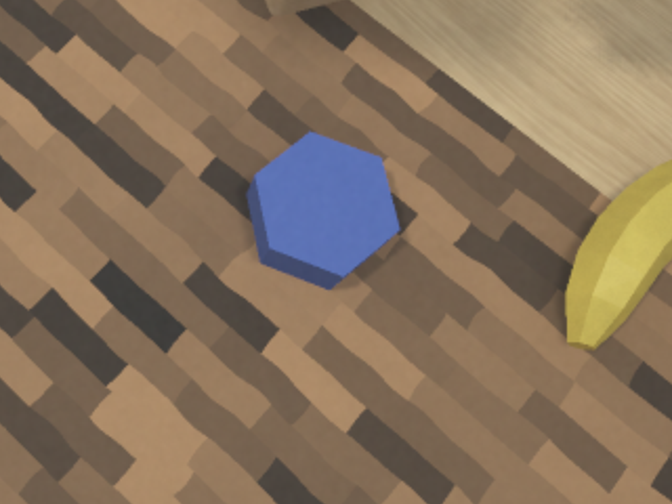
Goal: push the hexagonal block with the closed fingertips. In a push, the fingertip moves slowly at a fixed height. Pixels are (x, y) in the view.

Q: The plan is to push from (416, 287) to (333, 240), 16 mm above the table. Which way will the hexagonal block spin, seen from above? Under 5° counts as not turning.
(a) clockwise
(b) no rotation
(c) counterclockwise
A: a
